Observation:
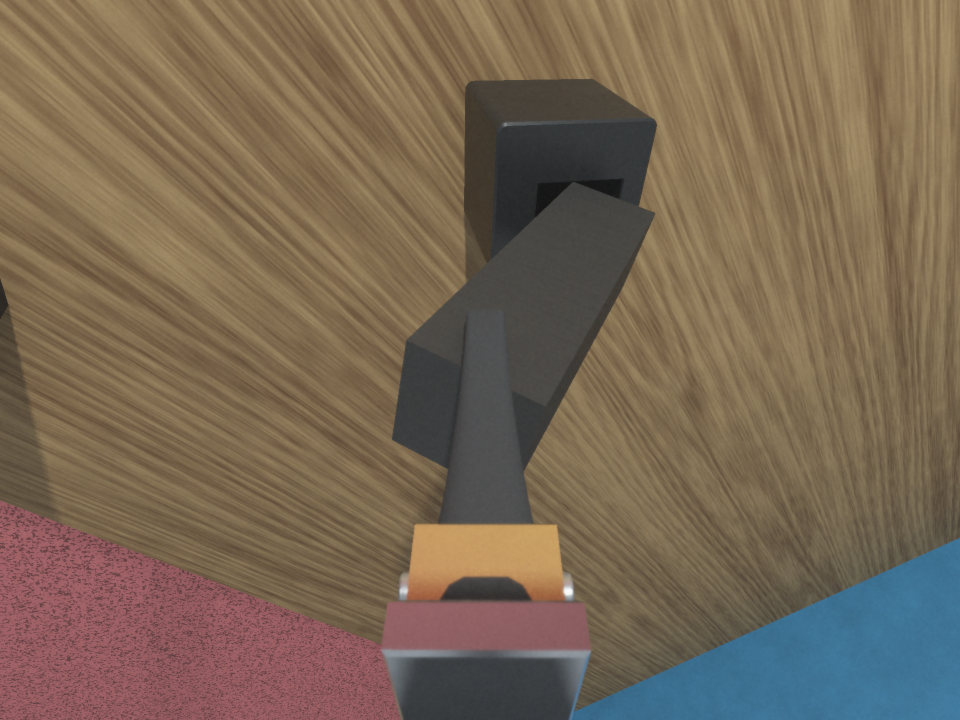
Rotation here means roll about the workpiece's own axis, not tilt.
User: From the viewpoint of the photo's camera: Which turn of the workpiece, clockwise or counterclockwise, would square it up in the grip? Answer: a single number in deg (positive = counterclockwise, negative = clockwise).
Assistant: 11
